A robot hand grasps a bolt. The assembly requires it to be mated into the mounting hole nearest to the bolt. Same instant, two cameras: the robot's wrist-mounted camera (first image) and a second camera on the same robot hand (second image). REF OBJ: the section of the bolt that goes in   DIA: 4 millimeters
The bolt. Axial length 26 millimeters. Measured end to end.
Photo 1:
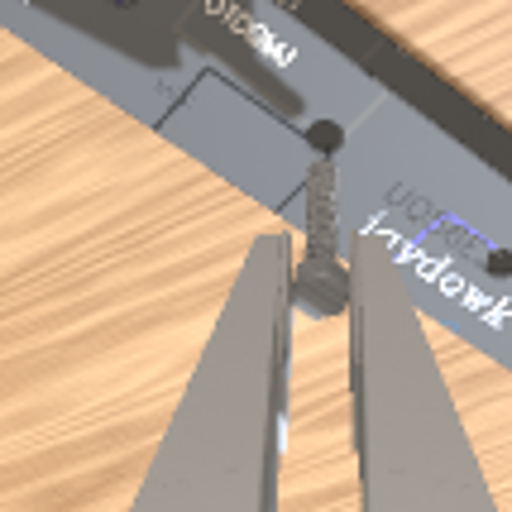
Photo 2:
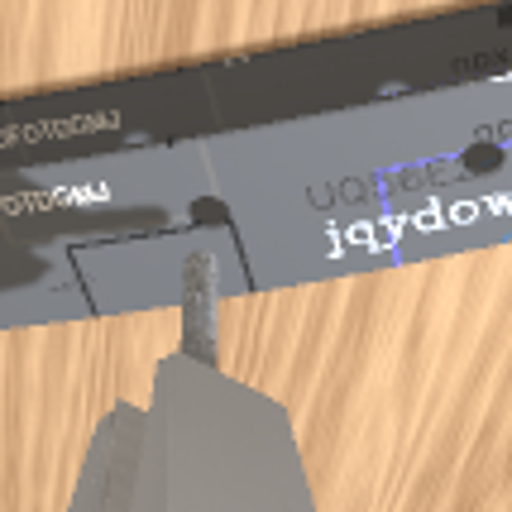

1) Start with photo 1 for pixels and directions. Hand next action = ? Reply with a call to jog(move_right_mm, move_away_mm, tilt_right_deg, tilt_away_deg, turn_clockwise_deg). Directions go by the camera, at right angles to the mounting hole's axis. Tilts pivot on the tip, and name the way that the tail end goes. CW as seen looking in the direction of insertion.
jog(0.1, 0.4, 0, 0, 0)
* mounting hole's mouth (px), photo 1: (324, 137)
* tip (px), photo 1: (322, 171)
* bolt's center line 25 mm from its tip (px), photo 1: (321, 293)
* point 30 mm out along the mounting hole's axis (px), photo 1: (322, 272)
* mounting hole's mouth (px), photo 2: (207, 214)
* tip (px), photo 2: (202, 262)
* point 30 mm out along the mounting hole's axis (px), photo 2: (201, 395)
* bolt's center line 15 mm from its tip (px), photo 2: (198, 354)
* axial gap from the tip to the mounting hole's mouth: 9.2 mm
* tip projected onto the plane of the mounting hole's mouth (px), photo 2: (204, 213)
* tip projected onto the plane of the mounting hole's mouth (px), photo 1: (323, 134)
